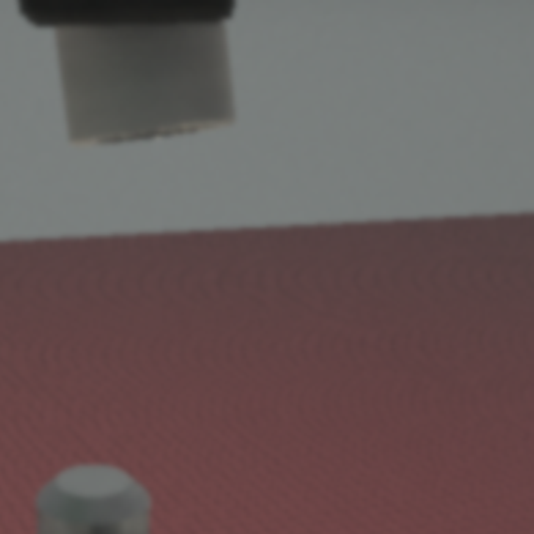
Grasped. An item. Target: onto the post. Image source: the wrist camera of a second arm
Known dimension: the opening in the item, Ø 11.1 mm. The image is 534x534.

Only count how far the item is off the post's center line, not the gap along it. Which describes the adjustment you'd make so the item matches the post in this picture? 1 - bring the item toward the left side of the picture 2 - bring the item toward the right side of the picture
1
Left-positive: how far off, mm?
-5 mm
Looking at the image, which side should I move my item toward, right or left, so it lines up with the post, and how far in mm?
Left, 5 mm
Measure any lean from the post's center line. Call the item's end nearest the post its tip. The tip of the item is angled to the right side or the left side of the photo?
It is angled to the right side.
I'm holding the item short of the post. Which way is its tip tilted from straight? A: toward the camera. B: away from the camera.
A
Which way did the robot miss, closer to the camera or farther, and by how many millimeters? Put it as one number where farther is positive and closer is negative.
+8 mm
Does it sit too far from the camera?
Yes.
